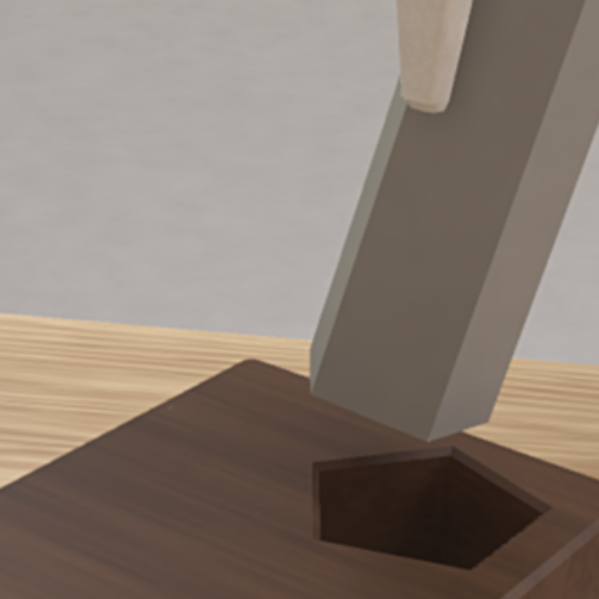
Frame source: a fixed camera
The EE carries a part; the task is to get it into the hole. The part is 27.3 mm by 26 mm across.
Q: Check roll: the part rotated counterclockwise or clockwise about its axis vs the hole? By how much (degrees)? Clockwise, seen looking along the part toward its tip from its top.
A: clockwise, 1 degree
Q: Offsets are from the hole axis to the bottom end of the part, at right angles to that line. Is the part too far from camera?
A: Yes
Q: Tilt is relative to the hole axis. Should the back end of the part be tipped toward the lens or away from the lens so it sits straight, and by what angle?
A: Toward the lens, 6°
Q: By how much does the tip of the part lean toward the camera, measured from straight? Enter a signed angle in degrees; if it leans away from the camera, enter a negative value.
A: 6°
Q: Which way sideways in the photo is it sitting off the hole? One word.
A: left
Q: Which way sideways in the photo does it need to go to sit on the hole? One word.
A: right
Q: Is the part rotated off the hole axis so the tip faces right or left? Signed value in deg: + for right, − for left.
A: -14
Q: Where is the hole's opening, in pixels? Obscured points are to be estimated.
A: (420, 503)
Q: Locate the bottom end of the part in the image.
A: (390, 394)
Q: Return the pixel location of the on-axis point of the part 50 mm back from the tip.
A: (510, 50)
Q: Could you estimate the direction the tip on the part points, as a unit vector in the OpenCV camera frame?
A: [-0.31, 0.89, 0.34]
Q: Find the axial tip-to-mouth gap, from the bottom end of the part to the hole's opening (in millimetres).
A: 11 mm
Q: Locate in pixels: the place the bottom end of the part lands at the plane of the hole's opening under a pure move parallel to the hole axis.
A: (385, 461)
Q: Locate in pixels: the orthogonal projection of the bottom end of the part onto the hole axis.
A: (426, 433)
